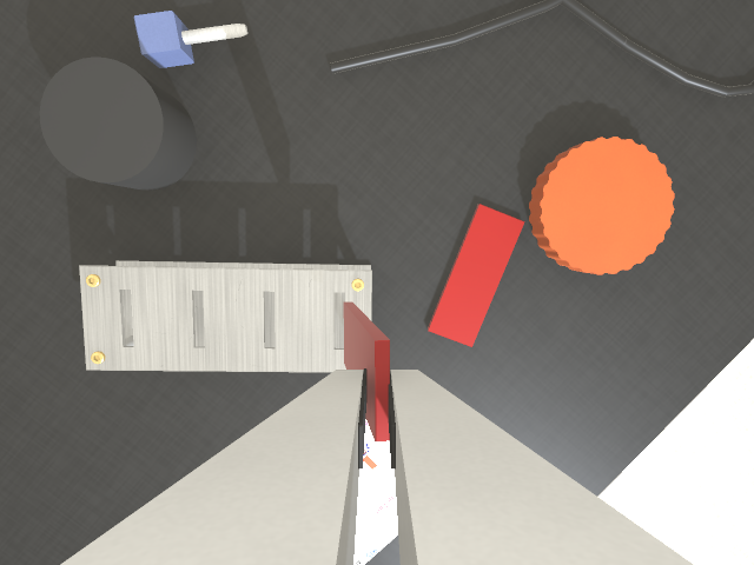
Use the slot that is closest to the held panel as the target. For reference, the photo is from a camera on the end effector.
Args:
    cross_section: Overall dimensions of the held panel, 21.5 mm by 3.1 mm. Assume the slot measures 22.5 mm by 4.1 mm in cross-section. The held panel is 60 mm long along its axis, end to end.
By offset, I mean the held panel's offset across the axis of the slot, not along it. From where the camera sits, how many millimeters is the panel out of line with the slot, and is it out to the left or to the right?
4.2 mm, to the right

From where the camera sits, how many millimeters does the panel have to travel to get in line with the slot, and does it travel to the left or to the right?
4.2 mm, to the left

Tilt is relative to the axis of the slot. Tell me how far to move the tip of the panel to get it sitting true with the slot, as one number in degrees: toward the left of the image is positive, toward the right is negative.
-9°

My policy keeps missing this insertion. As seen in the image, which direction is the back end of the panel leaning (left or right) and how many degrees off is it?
Right, 9 degrees

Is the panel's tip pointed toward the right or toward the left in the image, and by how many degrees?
Toward the left, 9°

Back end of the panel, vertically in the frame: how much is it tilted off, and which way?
2°, up

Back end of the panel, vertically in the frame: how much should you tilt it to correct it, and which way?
2°, down
